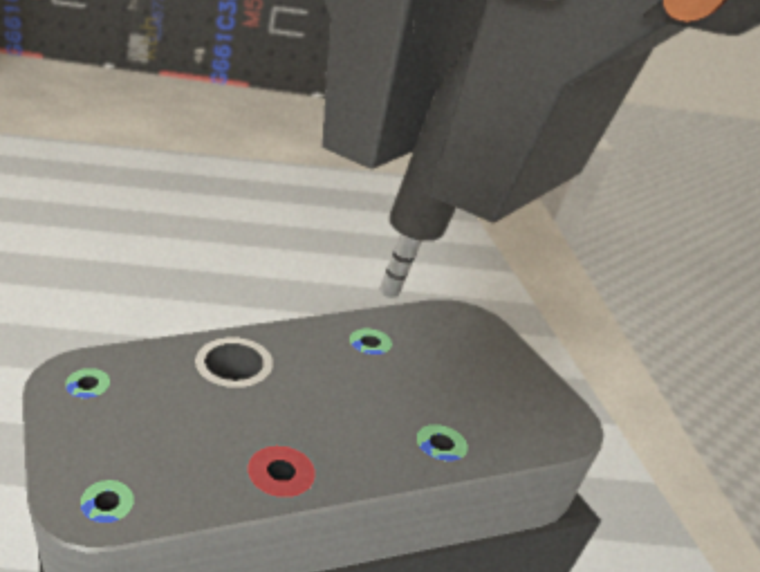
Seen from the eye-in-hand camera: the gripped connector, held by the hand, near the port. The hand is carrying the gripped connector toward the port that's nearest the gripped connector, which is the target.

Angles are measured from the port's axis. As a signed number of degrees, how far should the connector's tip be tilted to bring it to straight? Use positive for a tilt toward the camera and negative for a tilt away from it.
+5°
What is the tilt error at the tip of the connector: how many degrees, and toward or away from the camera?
5° away from the camera
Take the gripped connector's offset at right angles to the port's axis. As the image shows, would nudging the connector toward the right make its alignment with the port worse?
Yes
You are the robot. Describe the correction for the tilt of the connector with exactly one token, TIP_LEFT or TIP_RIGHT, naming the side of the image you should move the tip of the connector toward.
TIP_RIGHT
